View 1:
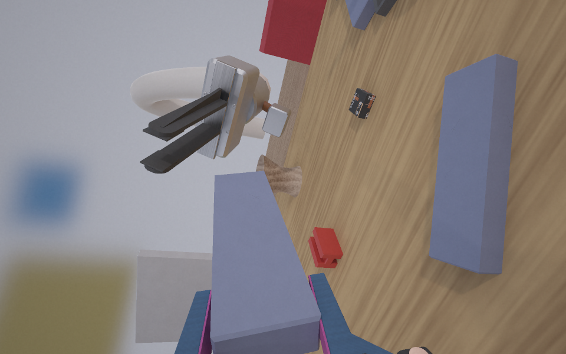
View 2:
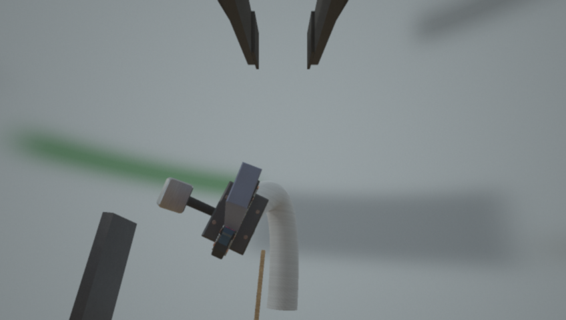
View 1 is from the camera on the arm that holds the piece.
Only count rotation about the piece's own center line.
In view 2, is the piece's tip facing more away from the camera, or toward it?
toward
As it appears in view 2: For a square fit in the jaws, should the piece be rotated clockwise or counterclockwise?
clockwise
